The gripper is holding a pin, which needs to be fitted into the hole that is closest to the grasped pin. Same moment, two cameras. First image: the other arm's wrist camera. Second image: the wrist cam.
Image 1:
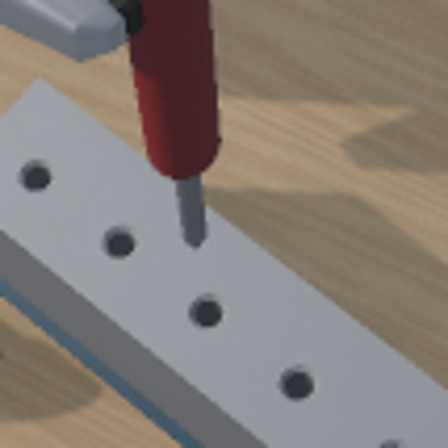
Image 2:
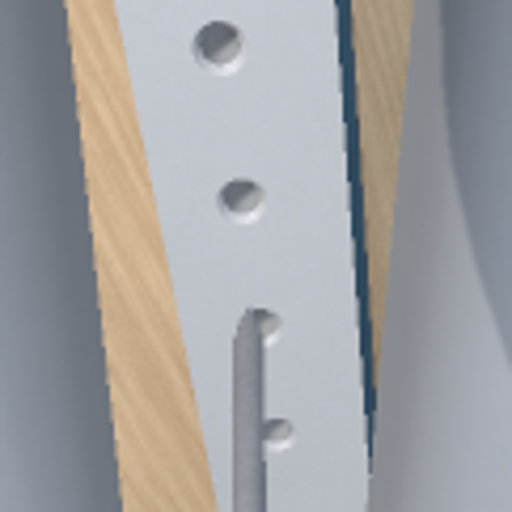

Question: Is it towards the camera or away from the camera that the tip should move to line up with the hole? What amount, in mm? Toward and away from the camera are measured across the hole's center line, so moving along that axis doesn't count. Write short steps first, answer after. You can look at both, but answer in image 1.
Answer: Image 1: tip at (196, 247), hole at (208, 311)
Image 2: tip at (249, 308), hole at (242, 201)
Let g be the gap along the axis, d the offset away from image 1's camera, and s the offset to the right in image 1
s ≈ -0.6 mm
In image 1 it looks 7.6 mm out along the axis: 0.4 g + 0.92 d = 7.6
In image 2 it looks 9.0 mm out along the axis: 0.57 g - 0.65 d + 0.5 s = 9.0
Solving: g = 17.2 mm, d = 0.8 mm
Final answer: Towards, 0.8 mm

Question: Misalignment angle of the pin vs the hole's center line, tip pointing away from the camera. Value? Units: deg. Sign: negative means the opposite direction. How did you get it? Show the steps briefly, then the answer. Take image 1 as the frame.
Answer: If it were straight, the pin would be seen about 25° from end-on
It's seen about 22° from end-on
Its back end leans 25 - 22 = 3° towards the camera, so its tip points away from the camera
Final answer: 3
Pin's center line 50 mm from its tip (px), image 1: (170, 40)
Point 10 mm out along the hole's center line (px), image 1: (205, 279)
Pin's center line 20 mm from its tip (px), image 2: (249, 469)
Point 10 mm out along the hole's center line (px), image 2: (246, 266)
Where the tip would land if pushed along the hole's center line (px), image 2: (242, 192)
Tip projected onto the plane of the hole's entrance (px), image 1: (202, 306)

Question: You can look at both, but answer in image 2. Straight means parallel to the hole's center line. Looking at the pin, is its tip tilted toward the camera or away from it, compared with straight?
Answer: toward

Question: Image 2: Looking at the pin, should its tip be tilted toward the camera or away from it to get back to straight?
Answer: away

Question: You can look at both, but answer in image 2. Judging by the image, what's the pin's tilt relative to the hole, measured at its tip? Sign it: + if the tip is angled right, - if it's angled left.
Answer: 2°
